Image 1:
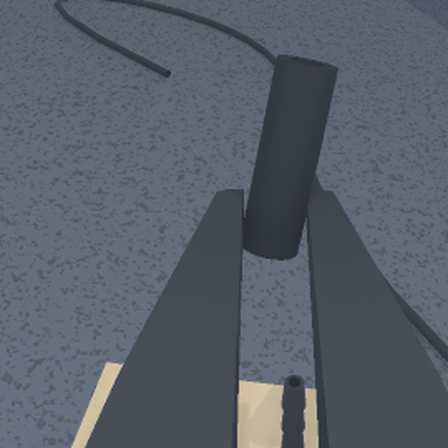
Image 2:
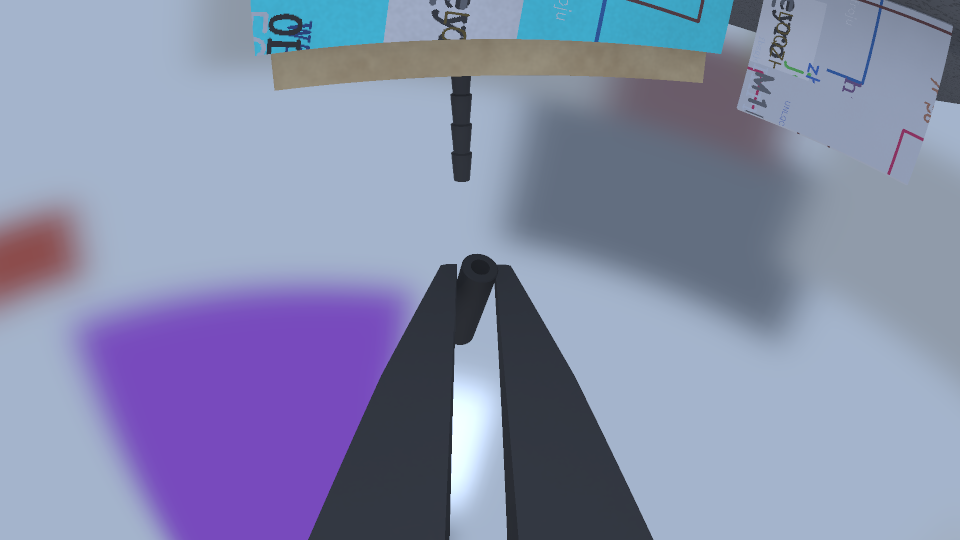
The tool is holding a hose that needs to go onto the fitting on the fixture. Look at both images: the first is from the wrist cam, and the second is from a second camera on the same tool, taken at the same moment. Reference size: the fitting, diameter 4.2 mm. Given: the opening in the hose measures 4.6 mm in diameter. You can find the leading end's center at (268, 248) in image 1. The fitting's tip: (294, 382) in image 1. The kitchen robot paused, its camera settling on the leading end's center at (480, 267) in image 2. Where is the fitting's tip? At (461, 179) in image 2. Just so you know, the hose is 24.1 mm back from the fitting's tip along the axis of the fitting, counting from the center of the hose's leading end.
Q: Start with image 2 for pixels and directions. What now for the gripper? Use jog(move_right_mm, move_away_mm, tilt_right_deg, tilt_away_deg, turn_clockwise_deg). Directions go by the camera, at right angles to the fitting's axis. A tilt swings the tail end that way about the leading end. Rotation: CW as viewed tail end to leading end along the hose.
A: jog(-4.1, -5.3, 12, -19, 0)
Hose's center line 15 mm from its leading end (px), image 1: (288, 153)
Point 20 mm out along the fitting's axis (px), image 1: (296, 292)
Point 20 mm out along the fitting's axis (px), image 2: (462, 263)
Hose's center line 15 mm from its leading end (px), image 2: (467, 303)
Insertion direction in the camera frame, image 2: [0.00, -0.86, -0.51]
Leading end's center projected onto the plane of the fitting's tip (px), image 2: (481, 170)
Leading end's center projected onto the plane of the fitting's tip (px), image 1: (269, 359)
